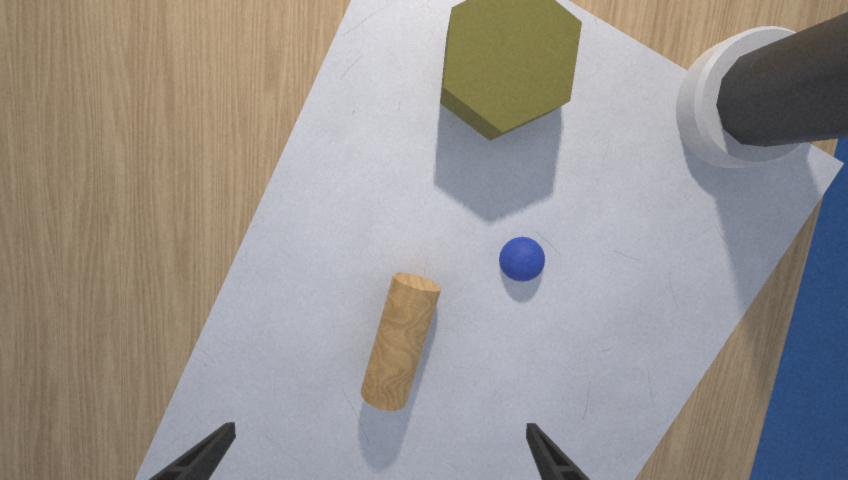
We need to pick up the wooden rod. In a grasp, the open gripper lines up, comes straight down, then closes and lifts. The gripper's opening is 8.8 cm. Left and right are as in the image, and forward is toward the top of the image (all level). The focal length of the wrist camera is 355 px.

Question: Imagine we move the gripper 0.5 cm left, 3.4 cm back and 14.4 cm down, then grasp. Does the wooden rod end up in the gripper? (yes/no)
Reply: yes
